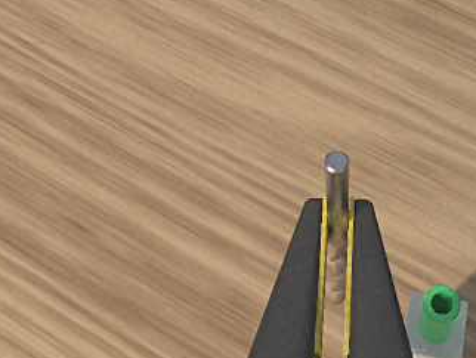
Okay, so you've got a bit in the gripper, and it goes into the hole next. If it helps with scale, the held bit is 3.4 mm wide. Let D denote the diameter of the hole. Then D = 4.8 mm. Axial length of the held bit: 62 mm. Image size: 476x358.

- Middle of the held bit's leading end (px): [339, 299]
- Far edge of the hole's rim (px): [442, 292]
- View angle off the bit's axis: 16.9°
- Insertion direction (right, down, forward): [-0.03, 0.57, 0.82]
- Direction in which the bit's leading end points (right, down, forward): [-0.05, 0.57, 0.82]
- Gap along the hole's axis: 7.3 mm
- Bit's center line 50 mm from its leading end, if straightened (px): [328, 197]
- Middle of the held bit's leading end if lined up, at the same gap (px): [444, 292]

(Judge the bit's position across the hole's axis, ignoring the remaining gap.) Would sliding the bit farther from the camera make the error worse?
No

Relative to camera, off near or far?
Near

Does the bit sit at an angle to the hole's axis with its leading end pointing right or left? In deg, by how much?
Left, 1.5°
